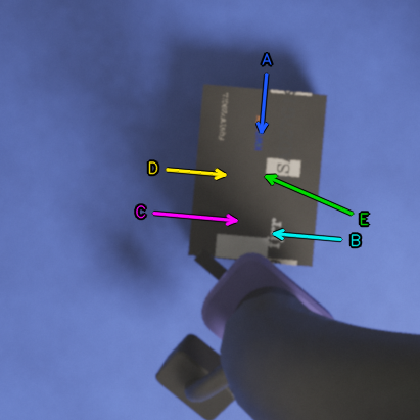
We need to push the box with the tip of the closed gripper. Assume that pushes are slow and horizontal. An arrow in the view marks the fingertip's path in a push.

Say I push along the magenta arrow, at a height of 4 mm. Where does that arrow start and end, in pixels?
From (154, 213) to (235, 220)

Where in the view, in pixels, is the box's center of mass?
(257, 175)

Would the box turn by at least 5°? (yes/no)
yes
